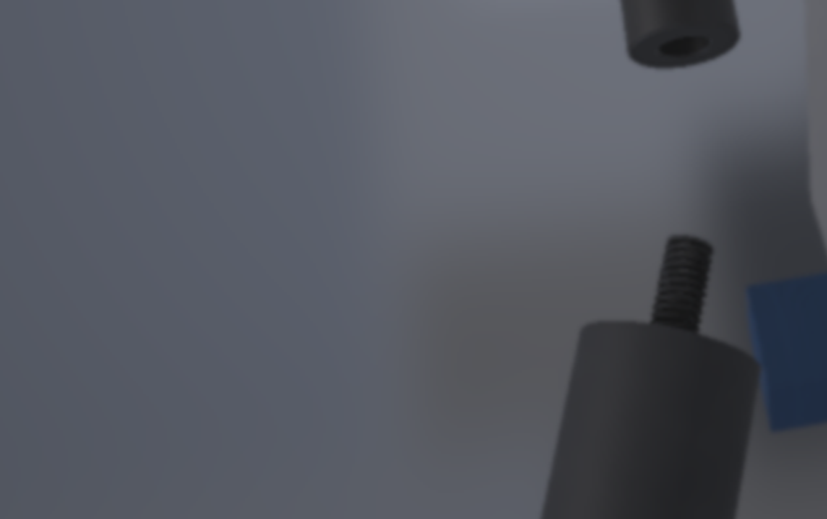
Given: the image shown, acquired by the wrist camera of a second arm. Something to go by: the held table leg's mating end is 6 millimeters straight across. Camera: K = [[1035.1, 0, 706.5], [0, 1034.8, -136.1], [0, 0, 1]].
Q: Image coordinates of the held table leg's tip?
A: [690, 243]

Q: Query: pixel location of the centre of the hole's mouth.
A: [684, 47]

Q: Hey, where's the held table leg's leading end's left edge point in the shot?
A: [666, 239]

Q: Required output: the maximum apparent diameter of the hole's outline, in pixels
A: 52

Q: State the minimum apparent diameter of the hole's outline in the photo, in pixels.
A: 19

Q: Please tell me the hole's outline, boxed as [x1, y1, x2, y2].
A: [659, 37, 710, 58]

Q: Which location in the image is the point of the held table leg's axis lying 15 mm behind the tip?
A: [664, 379]

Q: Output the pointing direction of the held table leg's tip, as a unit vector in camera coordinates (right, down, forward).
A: [0.18, -0.77, 0.62]

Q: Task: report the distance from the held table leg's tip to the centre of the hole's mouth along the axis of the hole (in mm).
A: 24.1

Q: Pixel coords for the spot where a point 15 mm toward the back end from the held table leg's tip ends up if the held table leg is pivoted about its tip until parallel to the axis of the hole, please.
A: [711, 382]

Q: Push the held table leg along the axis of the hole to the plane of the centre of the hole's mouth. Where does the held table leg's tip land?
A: [661, 53]

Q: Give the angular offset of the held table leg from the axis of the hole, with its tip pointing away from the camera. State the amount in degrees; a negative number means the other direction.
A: 8

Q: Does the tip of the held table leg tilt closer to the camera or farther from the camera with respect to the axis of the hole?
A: Farther

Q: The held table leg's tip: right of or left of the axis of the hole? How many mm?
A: 3.1 mm left

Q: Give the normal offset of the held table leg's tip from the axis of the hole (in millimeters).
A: 3.2
